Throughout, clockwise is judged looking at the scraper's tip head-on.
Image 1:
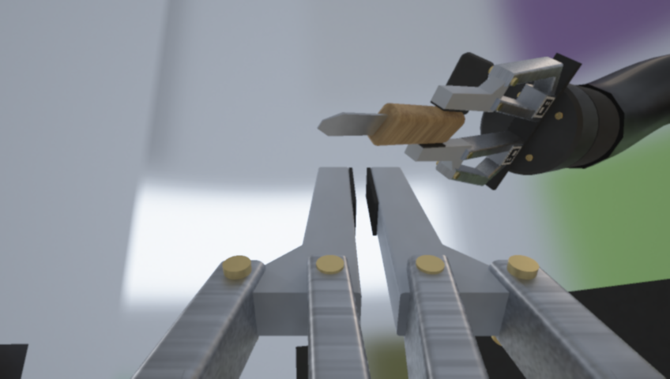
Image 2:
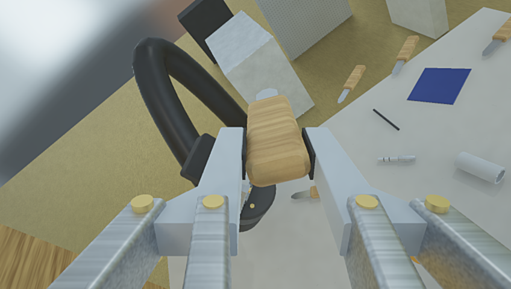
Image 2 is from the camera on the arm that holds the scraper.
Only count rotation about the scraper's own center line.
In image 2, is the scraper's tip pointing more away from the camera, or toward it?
away

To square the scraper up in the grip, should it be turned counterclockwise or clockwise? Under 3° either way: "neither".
counterclockwise
